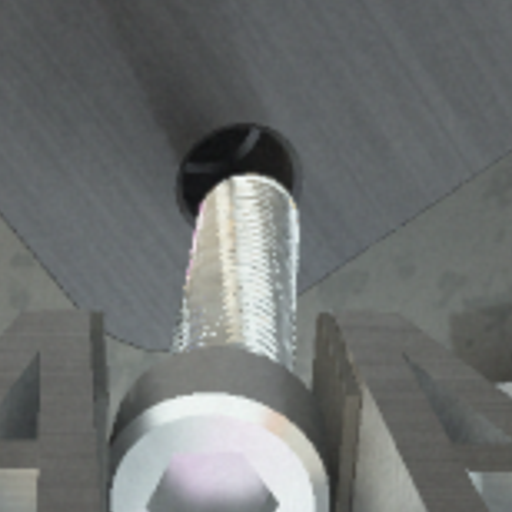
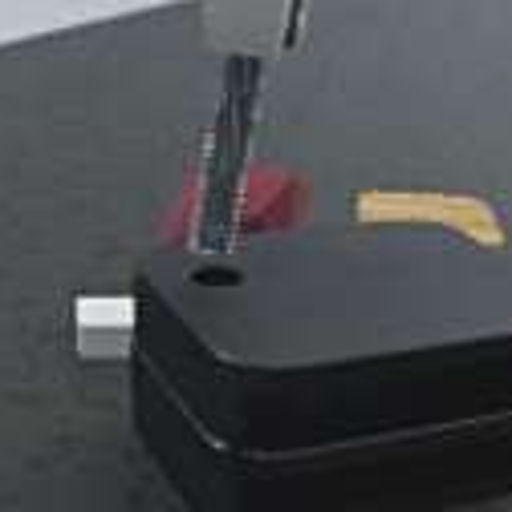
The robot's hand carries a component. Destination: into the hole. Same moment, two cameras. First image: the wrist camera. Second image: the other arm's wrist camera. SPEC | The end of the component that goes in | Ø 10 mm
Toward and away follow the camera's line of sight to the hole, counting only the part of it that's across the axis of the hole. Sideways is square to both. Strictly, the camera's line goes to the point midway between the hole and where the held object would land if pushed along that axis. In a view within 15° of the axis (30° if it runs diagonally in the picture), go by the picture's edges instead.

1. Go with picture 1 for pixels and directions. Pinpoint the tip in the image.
(249, 221)

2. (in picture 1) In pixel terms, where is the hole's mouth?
(239, 184)

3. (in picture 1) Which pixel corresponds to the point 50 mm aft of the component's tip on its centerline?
(220, 444)

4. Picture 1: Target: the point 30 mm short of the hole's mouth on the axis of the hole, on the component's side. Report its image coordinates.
(308, 318)

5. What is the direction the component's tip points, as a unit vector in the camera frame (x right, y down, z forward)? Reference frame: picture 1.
[0.14, -0.40, 0.90]

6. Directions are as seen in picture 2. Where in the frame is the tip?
(209, 251)

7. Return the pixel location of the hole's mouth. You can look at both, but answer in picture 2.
(216, 274)

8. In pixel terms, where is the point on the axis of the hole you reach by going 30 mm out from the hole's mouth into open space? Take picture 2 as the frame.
(223, 141)

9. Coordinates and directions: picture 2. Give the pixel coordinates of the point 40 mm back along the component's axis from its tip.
(244, 67)

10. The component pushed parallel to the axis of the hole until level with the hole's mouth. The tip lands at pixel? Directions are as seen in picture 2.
(208, 273)

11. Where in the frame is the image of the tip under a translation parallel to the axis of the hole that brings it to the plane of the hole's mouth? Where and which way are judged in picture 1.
(238, 200)

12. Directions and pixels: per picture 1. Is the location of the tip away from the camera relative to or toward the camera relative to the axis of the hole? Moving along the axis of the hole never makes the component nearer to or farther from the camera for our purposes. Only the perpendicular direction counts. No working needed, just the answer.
away

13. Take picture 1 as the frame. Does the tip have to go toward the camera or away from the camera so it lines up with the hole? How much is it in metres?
toward, 0.0015 m

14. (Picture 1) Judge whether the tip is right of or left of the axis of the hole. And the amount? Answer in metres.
left, 0.0008 m

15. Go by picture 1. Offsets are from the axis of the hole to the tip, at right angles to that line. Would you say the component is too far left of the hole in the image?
Yes

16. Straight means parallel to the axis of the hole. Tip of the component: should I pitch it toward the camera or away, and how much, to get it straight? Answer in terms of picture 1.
Toward, 11°

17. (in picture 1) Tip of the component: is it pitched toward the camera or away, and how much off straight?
Away, 11°

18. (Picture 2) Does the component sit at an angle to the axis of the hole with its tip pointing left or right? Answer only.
left
